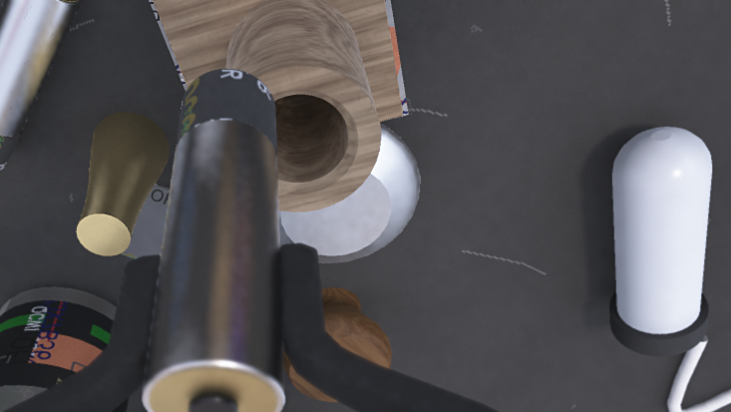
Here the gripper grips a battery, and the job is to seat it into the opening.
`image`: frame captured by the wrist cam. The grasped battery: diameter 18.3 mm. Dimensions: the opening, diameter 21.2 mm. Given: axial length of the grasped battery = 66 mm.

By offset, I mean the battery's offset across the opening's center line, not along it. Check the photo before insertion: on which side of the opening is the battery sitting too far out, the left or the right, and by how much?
The left, 14.4 mm

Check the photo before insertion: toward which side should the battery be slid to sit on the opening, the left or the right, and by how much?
The right, 14.4 mm

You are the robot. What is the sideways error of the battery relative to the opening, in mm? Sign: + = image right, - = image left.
-14.4 mm

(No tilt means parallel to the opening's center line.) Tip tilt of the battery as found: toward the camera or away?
As found, the tip is tilted 7° toward the camera.

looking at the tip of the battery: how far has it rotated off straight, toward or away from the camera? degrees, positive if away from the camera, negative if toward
-7°

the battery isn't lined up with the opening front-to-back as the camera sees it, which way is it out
forward, toward the camera

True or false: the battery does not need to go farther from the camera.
False
